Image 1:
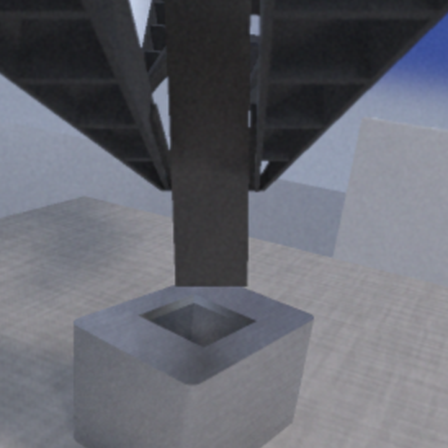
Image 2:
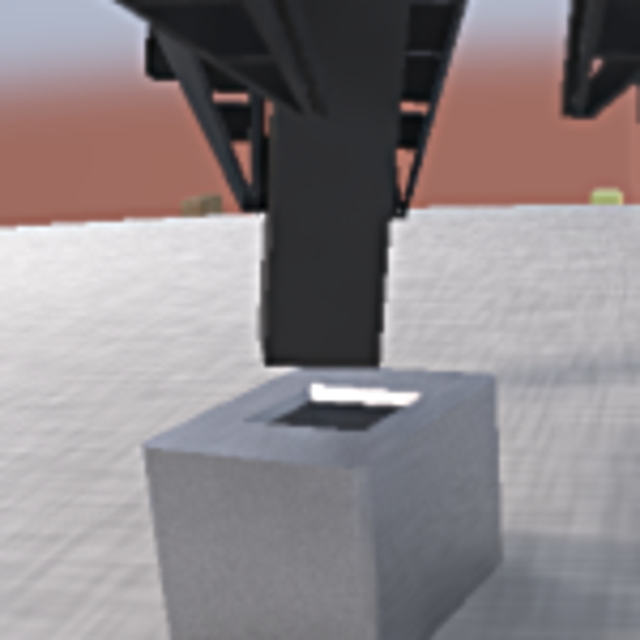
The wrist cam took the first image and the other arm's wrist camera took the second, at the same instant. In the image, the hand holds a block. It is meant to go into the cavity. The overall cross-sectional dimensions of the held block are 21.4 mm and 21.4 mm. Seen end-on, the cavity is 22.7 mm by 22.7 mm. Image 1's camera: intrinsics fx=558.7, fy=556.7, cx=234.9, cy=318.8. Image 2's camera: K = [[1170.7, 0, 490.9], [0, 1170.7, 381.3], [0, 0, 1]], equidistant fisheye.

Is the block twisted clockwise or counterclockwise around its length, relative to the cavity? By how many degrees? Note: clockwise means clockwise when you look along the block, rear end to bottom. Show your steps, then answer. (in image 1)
Across its bottom, its midline runs from [179, 276] to [247, 276]
Matched to the cavity, that would run from [187, 270] to [241, 282]
So it's rolled about 36° counterclockwise
Final answer: 36° counterclockwise

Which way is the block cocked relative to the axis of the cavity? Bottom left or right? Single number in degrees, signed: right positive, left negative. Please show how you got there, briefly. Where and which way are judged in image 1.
Bottom at [213, 276]
50 mm back along its center line: [211, 105]
If it were straight, that would be at [232, 107]
The difference has a component of 21.3 px left
At about 3.62 px/mm, that's 21.3 / 3.62 = 5.9 mm
Its rear end leans asin(5.9 / 50) = 7° that way, so its bottom points right
Final answer: 7

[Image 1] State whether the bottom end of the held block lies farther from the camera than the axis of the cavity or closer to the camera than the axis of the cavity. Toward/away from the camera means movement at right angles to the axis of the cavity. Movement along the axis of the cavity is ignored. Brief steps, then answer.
Image 1: bottom at [213, 276], cavity at [198, 318]
Image 2: bottom at [316, 351], cavity at [334, 407]
Let g be the gap along the axis, d the offset away from image 1's camera, and s the offset to the right in image 1
s ≈ 3.3 mm
In image 1 it looks 13.5 mm out along the axis: 0.9 g + 0.44 d = 13.5
In image 2 it looks 10.9 mm out along the axis: 0.96 g - 0.27 d - 0.03 s = 10.9
Solving: g = 12.8 mm, d = 4.6 mm
Final answer: Farther

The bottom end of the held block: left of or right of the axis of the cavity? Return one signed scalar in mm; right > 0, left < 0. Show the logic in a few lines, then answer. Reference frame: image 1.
Bottom at [213, 276], cavity at [198, 318]
Gap along the axis ≈ 12.7 mm
Pushed straight in, it lands at [209, 312]
Its miss has a component of 10.3 px right
Scale that way ≈ 3.15 px/mm
Offset = 10.3 / 3.15 = 3.3 mm
Final answer: 3.3

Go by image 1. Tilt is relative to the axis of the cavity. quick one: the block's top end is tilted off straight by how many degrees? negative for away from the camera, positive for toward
-5°

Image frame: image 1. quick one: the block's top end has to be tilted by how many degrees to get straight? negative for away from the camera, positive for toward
+5°

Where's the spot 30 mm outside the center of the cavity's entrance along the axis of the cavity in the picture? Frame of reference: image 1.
[208, 226]

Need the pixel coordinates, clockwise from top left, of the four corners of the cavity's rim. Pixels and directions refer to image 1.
[146, 315], [194, 297], [248, 320], [203, 342]

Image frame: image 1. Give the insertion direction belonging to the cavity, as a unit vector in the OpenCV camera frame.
[-0.12, 0.89, 0.43]

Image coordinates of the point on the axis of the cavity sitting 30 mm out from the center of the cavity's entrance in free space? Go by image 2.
[323, 257]

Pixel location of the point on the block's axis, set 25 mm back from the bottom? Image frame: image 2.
[324, 222]

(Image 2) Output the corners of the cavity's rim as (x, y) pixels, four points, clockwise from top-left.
[255, 419], [313, 389], [410, 396], [358, 428]

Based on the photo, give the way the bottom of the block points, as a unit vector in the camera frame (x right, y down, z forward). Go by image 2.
[-0.10, 0.95, 0.30]

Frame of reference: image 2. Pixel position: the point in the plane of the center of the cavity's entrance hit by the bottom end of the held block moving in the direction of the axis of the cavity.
[321, 415]

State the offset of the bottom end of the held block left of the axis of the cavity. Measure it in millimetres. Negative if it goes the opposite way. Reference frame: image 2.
2.7

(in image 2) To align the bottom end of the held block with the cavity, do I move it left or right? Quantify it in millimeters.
2.7 mm right
